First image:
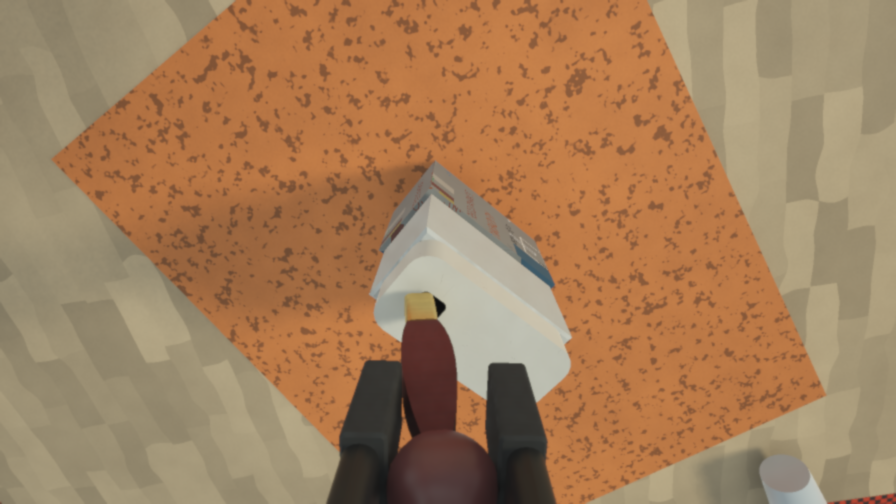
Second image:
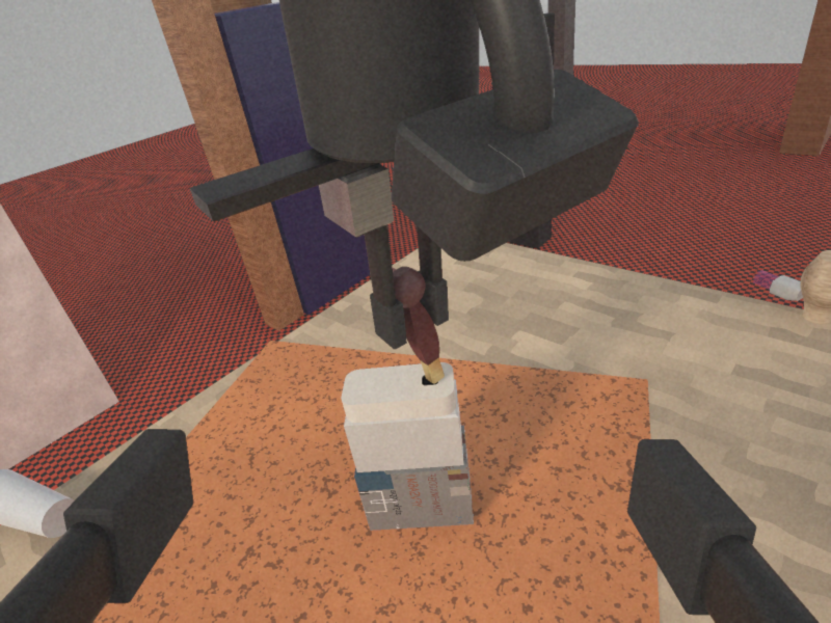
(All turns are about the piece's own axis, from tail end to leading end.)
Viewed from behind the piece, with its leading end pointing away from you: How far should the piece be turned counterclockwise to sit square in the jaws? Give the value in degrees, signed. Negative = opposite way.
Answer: 0
